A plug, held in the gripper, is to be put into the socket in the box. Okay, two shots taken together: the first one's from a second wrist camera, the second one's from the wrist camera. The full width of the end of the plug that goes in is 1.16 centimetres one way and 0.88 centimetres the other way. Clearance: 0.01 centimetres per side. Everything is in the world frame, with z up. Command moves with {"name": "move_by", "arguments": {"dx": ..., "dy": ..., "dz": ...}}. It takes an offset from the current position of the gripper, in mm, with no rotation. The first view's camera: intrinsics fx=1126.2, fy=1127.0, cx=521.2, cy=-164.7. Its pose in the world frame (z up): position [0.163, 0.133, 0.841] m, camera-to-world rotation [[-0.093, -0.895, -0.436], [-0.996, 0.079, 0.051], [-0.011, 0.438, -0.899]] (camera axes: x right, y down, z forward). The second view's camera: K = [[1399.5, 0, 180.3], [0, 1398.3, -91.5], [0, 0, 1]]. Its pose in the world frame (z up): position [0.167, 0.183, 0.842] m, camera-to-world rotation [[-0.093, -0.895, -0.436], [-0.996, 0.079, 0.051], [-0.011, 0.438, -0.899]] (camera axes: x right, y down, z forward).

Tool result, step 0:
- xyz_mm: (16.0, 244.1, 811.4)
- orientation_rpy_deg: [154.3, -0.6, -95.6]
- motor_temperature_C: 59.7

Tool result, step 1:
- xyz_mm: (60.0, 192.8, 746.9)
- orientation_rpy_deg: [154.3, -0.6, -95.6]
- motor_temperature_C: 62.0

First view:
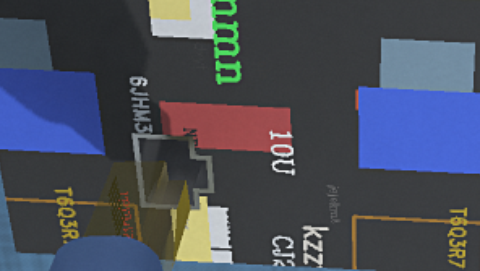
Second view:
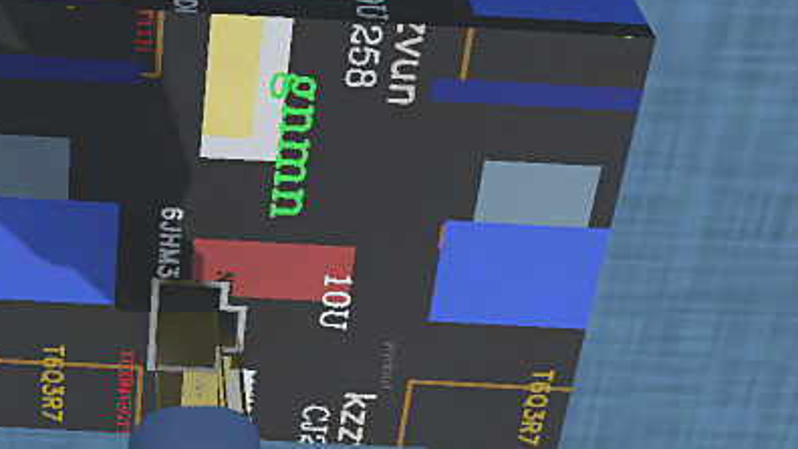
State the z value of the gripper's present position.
746.9
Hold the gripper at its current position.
{"name": "move_by", "arguments": {"dx": 0.0, "dy": 0.0, "dz": 0.0}}
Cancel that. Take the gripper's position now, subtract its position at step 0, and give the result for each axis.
(44.0, -51.3, -64.5)
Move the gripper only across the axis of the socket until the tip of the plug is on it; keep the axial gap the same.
{"name": "move_by", "arguments": {"dx": -3.2, "dy": 0.3, "dz": 0.0}}
